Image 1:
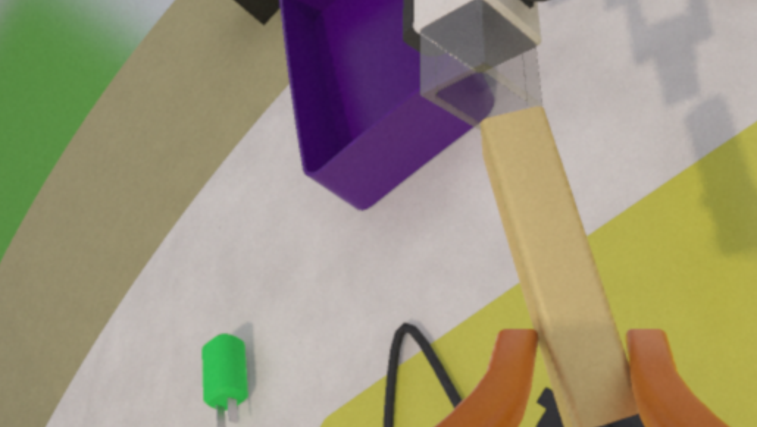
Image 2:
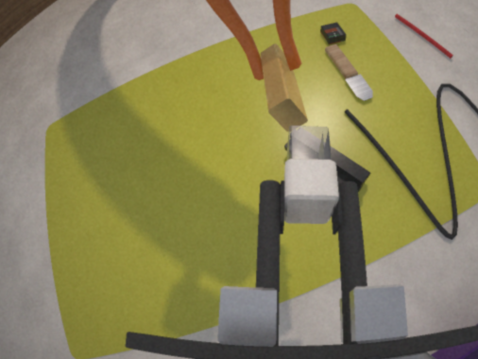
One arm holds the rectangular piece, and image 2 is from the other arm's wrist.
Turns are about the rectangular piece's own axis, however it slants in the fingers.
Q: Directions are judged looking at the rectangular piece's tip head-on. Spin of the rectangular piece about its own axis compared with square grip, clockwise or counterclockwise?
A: counterclockwise
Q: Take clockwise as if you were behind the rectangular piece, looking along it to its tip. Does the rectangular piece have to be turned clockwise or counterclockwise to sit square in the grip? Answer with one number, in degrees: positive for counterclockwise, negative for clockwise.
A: +7
